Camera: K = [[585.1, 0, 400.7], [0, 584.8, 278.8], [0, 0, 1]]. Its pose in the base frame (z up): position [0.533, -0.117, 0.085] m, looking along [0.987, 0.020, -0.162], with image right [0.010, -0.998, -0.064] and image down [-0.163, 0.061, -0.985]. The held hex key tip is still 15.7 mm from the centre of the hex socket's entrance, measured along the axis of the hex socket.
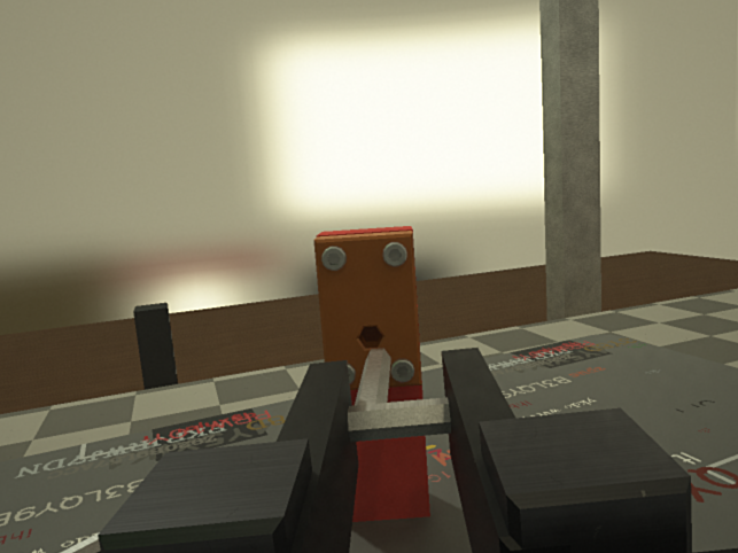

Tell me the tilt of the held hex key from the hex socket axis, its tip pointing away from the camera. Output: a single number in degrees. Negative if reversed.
1
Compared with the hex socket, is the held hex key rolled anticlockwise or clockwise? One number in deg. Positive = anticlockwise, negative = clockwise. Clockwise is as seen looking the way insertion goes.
2
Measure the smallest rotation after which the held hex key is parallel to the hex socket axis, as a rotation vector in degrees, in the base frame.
[0, -1, 2]
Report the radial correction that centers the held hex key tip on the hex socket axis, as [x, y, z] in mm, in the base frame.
[-0.1, 2.4, 1.6]
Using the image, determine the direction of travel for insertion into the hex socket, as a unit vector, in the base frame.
[1.00, 0.03, 0.00]
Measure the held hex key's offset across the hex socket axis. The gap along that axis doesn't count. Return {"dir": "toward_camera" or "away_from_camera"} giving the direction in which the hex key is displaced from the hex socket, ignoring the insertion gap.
{"dir": "away_from_camera"}
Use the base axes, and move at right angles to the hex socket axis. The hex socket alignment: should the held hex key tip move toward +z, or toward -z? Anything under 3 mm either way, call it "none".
none
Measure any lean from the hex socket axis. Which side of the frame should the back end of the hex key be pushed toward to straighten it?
Right
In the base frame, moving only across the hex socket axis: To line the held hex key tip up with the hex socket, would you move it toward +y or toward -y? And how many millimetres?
+y, 2.4 mm
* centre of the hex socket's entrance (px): [370, 337]
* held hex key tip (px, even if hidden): [378, 358]
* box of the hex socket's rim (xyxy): [358, 327, 382, 348]
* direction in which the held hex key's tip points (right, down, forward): [0.01, -0.14, 0.99]
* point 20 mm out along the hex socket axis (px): [368, 358]
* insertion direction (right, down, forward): [-0.02, -0.16, 0.99]
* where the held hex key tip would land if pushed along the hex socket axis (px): [379, 342]
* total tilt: 2°
